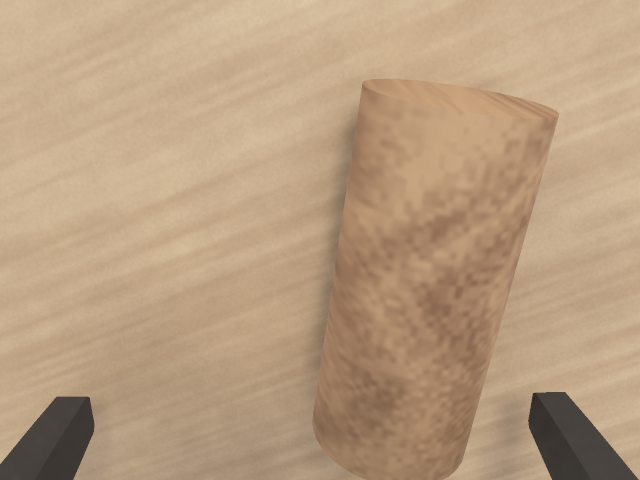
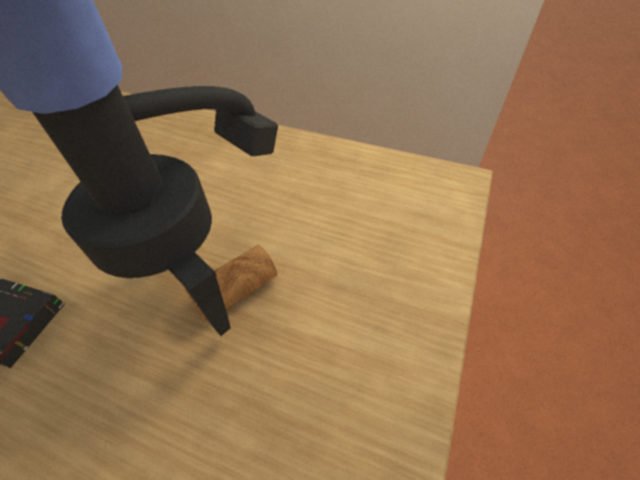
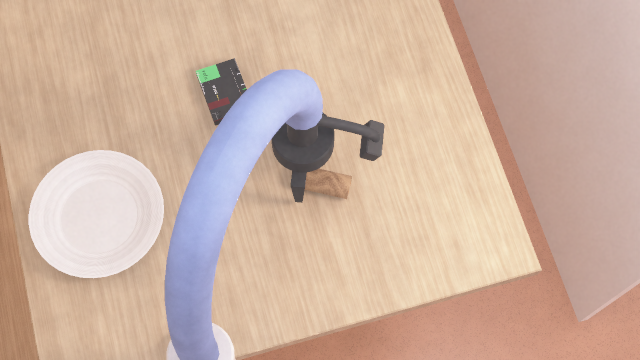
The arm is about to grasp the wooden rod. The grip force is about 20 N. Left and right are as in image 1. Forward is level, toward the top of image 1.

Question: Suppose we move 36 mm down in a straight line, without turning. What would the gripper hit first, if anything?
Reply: The table
